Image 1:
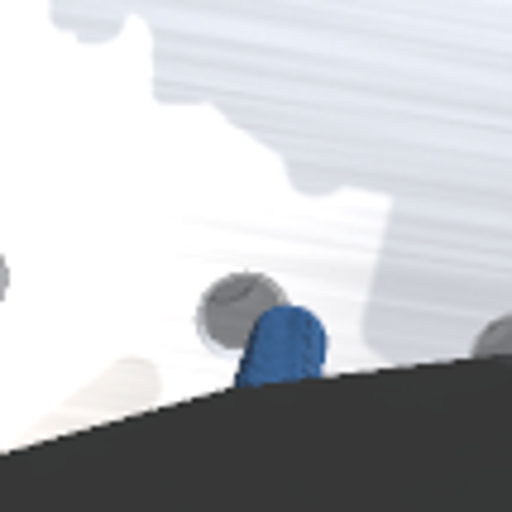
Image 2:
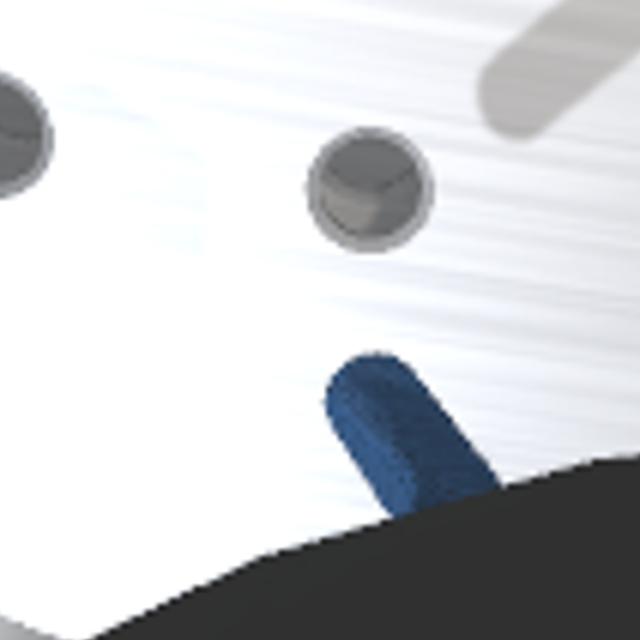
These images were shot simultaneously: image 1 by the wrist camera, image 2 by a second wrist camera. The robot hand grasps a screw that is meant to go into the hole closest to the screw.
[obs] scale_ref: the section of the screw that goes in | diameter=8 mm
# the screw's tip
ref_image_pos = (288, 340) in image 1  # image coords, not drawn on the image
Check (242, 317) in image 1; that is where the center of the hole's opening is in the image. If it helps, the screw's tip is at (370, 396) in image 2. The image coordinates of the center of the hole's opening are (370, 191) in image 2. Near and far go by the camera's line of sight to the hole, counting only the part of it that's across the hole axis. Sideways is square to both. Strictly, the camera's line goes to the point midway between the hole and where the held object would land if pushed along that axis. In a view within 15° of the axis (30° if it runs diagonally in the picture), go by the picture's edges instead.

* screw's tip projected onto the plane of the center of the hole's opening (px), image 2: (368, 282)

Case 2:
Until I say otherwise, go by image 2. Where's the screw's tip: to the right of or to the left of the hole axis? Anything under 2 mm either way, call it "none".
none
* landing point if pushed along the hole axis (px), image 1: (249, 249)
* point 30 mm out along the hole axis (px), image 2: (372, 296)
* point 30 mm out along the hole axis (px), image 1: (281, 422)

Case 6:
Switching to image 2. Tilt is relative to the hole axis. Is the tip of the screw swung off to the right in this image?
No.

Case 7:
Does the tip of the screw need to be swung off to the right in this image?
Yes.
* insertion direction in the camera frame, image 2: [-0.02, -0.46, 0.89]
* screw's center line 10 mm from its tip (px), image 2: (405, 445)
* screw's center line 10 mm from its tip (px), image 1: (278, 377)

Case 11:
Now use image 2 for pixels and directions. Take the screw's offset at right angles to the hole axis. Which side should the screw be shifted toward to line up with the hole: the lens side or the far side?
the lens side

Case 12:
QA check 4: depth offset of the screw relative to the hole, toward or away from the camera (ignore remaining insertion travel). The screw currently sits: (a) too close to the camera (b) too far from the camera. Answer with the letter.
b
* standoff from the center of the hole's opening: 28.9 mm
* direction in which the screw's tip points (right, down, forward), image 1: [0.23, -0.45, 0.86]

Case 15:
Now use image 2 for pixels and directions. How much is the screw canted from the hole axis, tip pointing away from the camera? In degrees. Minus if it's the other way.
-1
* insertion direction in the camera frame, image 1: [-0.02, -0.46, 0.89]

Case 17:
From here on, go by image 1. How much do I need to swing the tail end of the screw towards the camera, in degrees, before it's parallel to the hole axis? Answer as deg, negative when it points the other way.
-6

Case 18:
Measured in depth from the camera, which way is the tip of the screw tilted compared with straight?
Away from the camera
